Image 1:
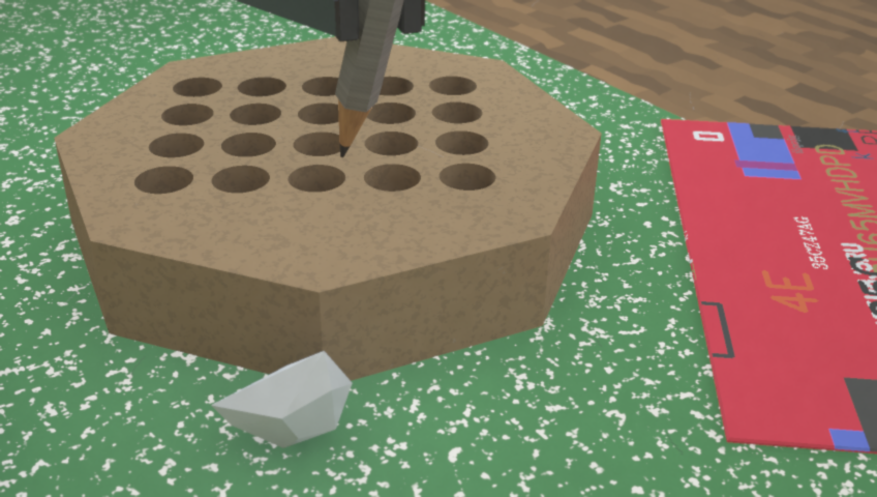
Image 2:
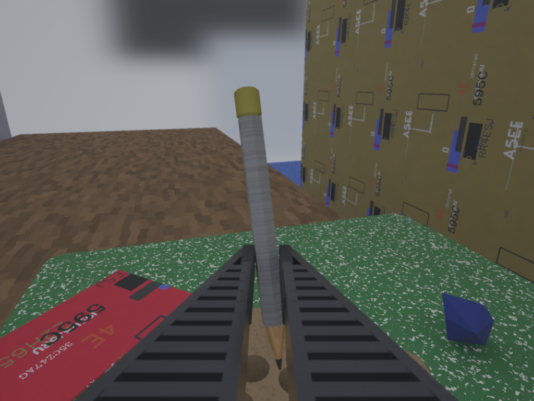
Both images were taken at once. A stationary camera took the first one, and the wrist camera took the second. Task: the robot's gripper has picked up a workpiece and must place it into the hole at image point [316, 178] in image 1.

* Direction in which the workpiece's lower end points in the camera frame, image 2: [0.12, 0.99, 0.00]
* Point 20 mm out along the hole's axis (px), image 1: (313, 107)
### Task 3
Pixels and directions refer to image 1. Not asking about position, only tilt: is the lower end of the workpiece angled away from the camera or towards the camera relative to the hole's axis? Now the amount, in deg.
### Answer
Away, 17°
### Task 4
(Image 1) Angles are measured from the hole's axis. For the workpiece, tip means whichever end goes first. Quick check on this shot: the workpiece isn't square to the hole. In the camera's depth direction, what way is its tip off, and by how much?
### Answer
Away from the camera, 17°
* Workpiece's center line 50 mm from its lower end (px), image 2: (265, 249)
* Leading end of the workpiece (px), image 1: (342, 156)
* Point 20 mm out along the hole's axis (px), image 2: (297, 341)
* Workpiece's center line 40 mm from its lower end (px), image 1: (372, 31)
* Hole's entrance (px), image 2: (296, 379)
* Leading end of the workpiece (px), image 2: (279, 369)
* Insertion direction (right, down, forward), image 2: [0.00, 0.95, 0.33]
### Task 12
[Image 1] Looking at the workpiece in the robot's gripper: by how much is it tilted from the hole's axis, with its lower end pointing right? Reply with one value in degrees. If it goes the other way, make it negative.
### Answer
-11
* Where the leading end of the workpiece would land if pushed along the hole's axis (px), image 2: (279, 379)
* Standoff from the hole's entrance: 5.3 mm
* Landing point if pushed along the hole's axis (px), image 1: (342, 174)
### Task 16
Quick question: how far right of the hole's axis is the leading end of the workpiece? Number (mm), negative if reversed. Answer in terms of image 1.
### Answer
6.7
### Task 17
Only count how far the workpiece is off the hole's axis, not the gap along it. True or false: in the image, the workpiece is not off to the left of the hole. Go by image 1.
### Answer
True
